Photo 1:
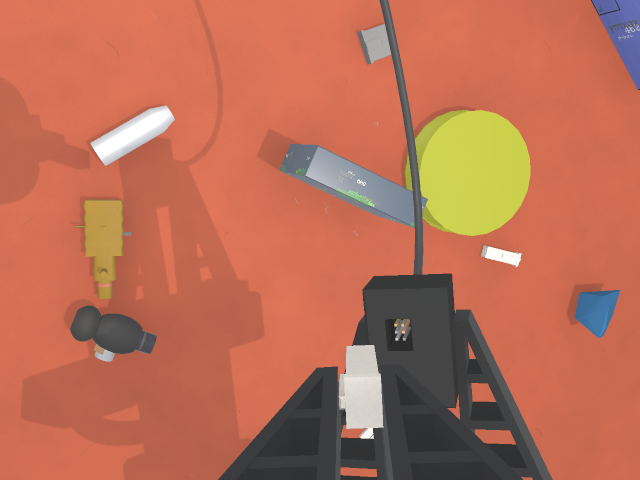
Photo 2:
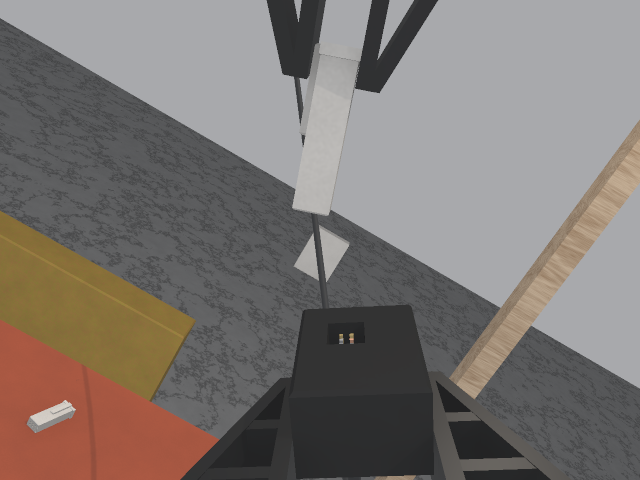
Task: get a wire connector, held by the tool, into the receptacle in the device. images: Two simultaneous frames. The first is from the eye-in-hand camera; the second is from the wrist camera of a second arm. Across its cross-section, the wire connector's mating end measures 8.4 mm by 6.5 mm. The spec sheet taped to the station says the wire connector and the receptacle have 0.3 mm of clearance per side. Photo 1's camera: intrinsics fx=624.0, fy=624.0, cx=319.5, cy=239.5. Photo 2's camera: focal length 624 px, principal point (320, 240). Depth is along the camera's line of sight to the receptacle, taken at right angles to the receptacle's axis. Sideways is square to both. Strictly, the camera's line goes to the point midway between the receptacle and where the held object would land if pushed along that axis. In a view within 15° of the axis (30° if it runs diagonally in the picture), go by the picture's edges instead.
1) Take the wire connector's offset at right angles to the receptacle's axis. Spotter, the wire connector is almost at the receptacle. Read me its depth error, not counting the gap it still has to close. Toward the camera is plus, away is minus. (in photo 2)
-1.9 mm

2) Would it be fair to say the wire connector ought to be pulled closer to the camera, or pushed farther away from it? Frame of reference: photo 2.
pulled

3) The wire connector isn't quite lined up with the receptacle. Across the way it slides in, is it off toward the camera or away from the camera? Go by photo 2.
away

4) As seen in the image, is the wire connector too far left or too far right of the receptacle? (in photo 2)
Too far left

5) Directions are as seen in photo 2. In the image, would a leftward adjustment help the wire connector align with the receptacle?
No

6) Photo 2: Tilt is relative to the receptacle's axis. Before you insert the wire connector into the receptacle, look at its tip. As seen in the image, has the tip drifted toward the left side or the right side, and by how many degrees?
The left side, 15 degrees

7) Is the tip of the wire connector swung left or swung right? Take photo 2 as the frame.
It's swung left.

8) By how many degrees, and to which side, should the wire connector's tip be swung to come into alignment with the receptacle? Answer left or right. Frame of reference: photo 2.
15 degrees, right

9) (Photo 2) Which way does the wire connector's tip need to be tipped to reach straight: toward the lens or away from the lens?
Away from the lens, by 5°.

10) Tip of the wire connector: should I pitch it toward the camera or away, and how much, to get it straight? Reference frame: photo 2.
Away, 5°
